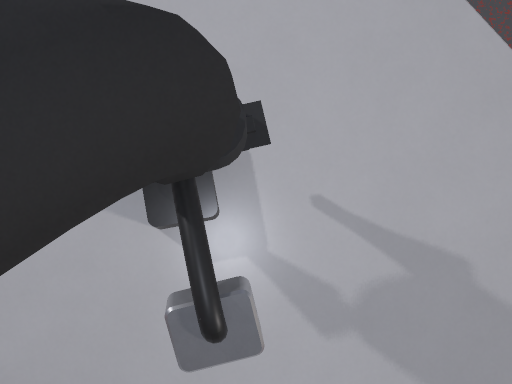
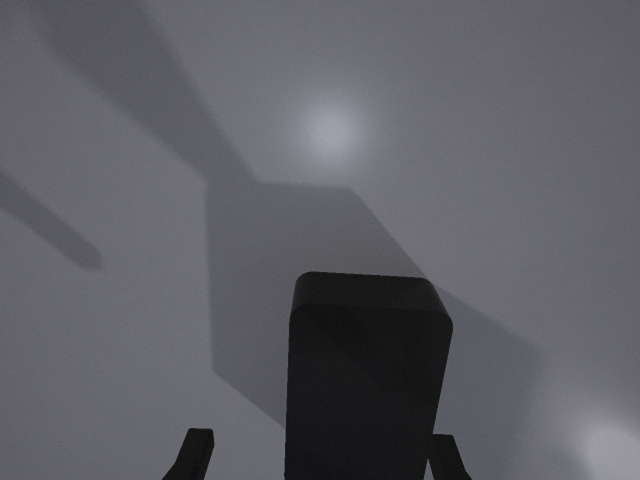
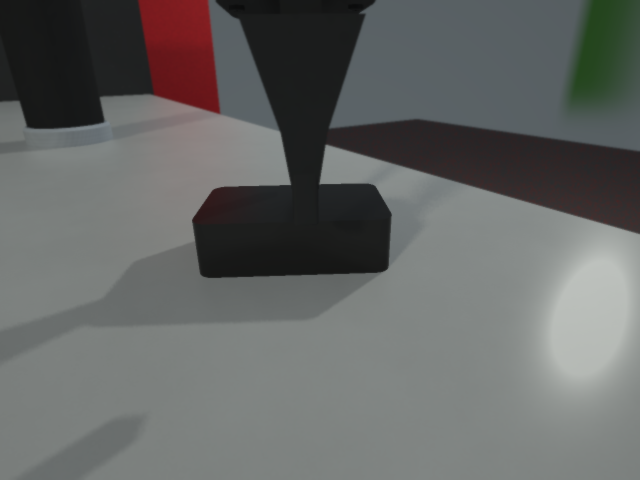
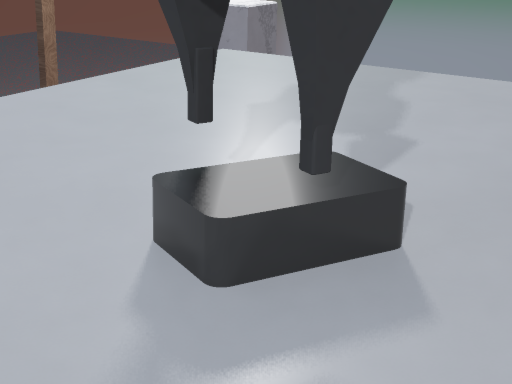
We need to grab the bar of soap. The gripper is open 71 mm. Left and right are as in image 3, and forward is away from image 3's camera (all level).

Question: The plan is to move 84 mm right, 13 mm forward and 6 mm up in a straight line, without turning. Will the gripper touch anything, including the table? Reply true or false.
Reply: false
